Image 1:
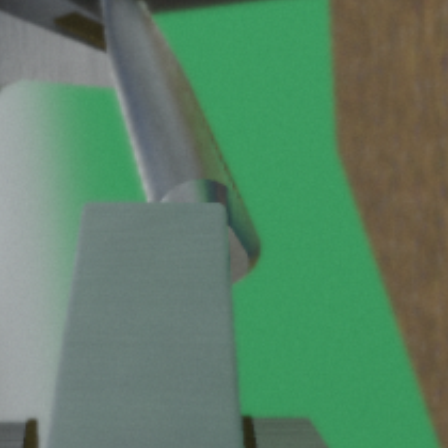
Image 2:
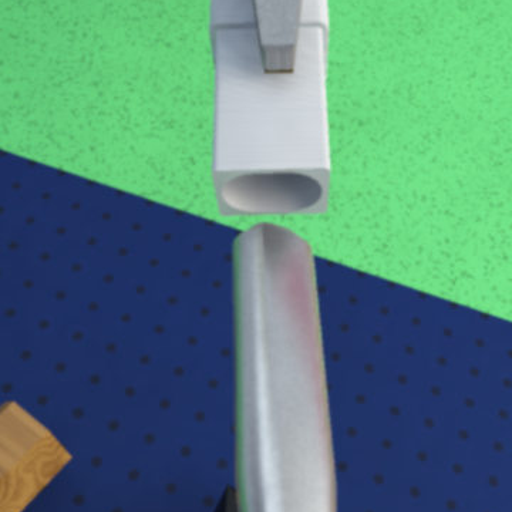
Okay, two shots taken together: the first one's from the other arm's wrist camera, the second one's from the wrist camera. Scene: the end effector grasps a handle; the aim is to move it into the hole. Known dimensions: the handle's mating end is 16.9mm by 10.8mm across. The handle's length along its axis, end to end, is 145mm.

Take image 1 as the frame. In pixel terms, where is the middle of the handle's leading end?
(215, 253)
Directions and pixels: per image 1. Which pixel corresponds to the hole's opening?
(154, 284)
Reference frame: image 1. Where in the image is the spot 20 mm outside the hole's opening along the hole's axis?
(157, 186)
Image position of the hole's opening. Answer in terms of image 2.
(272, 193)
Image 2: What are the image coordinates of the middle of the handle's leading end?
(272, 234)
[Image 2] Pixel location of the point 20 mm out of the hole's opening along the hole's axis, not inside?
(273, 283)
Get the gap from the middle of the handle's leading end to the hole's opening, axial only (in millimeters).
5 mm
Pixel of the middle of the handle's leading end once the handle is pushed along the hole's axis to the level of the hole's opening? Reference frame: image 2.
(271, 212)
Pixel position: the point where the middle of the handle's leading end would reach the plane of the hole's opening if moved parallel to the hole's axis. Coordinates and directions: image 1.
(217, 283)
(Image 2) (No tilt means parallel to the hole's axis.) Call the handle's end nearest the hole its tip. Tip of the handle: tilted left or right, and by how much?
Left by 2°
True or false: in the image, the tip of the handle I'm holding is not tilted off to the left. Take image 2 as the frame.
False
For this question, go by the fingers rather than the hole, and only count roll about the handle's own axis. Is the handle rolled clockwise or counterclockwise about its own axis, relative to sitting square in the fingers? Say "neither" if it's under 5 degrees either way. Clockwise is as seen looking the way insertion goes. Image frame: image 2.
Clockwise
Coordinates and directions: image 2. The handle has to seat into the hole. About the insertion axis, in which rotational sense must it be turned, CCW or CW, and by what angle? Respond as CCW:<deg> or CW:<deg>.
CCW:28
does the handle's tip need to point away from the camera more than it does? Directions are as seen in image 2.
no
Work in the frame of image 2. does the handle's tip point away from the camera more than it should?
yes
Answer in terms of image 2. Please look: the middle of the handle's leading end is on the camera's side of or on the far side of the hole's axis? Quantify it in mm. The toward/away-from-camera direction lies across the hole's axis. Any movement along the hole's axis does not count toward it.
Far side, 7 mm
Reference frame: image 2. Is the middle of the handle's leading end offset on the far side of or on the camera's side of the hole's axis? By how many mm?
Far side, 7 mm
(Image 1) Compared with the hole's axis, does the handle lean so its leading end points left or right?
Right
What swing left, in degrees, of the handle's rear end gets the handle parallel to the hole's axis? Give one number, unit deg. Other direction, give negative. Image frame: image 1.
-11
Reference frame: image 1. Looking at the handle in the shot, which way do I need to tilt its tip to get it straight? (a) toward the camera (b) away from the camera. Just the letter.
b
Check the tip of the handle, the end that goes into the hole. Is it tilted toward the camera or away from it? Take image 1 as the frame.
Toward the camera
